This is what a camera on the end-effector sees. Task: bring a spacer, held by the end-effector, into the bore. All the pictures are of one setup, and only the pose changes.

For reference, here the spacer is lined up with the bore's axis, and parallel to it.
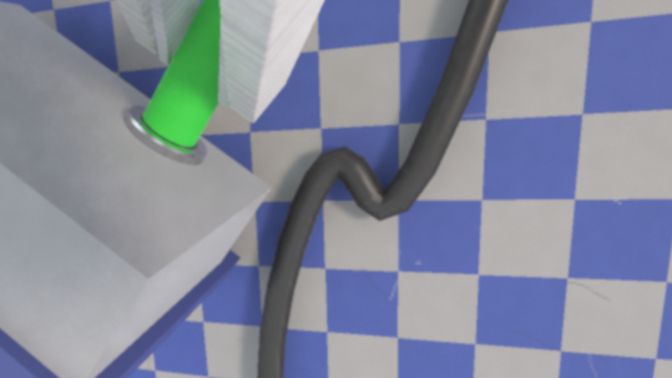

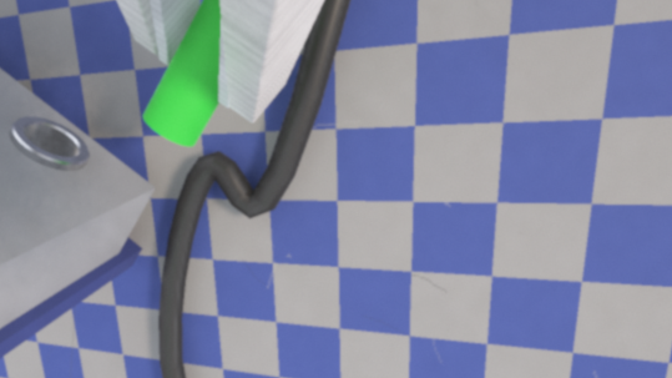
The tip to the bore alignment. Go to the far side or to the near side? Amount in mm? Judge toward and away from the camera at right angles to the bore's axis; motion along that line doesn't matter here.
far side, 11.1 mm
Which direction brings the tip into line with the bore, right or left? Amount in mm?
left, 20.0 mm
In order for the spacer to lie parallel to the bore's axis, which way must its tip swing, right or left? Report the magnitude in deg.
right, 1°
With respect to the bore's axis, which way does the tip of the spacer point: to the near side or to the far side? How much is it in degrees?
near side, 3°
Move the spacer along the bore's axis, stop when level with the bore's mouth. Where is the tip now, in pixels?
[128, 204]

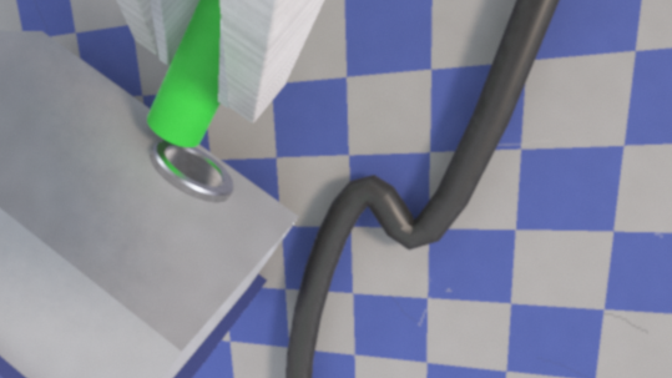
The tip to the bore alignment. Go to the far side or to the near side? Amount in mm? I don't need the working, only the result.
near side, 5.0 mm
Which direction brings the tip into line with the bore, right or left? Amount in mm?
right, 6.9 mm
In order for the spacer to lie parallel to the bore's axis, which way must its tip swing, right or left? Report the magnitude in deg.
left, 2°
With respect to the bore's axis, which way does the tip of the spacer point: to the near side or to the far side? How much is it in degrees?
far side, 4°
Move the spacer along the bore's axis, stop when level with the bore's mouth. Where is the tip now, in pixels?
[168, 139]

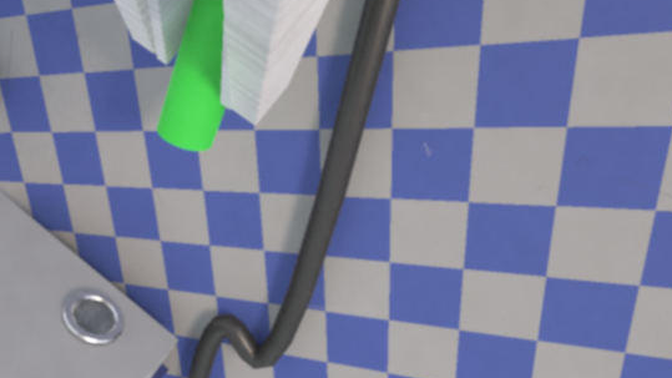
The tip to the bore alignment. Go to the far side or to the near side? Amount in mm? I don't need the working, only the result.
far side, 5.6 mm
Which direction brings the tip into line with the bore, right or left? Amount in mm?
right, 1.6 mm
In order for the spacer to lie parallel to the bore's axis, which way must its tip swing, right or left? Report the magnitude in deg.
left, 10°
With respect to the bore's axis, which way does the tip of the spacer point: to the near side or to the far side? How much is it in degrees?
near side, 2°
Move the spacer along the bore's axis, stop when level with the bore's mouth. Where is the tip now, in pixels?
[81, 326]

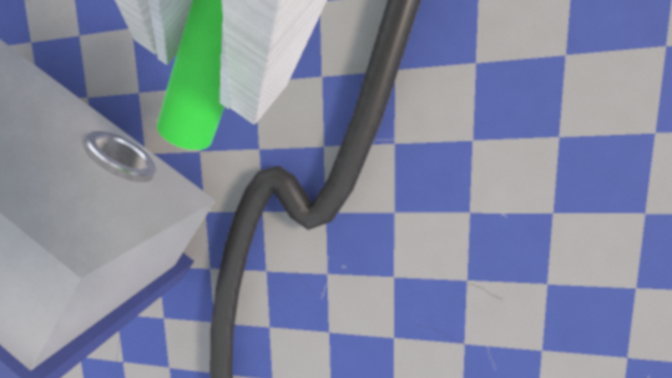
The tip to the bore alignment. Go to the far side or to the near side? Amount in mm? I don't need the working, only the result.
far side, 11.3 mm
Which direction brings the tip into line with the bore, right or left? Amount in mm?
left, 9.3 mm
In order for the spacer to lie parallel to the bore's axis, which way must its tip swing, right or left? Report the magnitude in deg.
left, 10°
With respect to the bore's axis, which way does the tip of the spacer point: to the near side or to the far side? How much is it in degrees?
far side, 13°
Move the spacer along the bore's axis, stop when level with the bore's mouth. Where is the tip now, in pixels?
[151, 191]

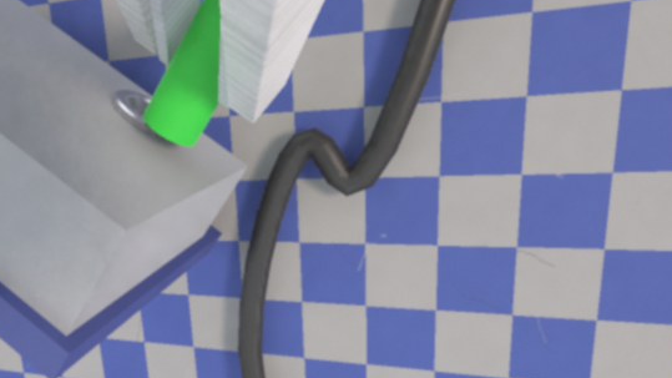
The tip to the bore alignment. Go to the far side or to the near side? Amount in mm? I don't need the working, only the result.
far side, 11.6 mm
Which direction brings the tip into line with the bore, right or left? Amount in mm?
left, 4.6 mm
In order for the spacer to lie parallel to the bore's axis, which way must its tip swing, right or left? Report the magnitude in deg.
0°
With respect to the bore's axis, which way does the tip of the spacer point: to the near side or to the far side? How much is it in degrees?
0°
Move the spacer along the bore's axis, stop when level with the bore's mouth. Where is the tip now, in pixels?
[164, 138]

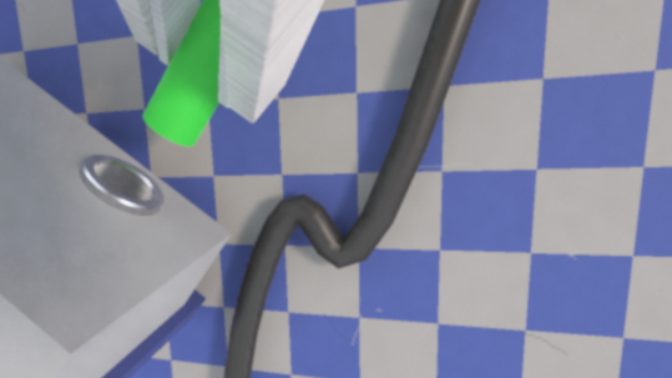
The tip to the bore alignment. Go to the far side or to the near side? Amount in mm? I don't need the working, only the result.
near side, 4.3 mm
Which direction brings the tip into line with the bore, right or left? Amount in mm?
left, 2.8 mm
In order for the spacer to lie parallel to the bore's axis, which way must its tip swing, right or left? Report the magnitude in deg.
0°
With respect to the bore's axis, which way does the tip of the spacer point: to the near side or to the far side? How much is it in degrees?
0°
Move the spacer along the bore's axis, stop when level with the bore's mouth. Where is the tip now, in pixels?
[142, 178]
